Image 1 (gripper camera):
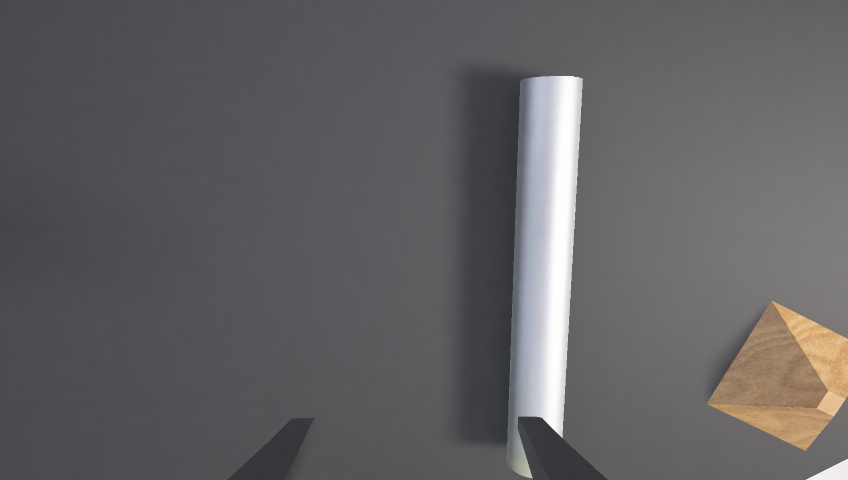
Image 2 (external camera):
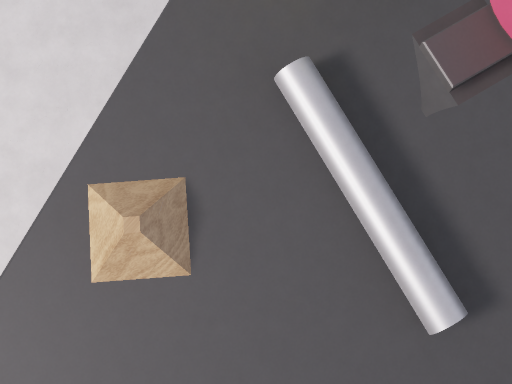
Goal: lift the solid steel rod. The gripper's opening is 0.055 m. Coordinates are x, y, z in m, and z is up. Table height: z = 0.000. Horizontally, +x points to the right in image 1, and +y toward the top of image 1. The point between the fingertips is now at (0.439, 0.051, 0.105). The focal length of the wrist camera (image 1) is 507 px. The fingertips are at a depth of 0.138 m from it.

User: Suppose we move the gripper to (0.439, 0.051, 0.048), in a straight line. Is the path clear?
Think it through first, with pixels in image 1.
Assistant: Path of the gripper's tip: (416, 422) to (416, 344)
Height above the table: 0.105 m to 0.048 m
Nothing is in the way.
Answer: Yes
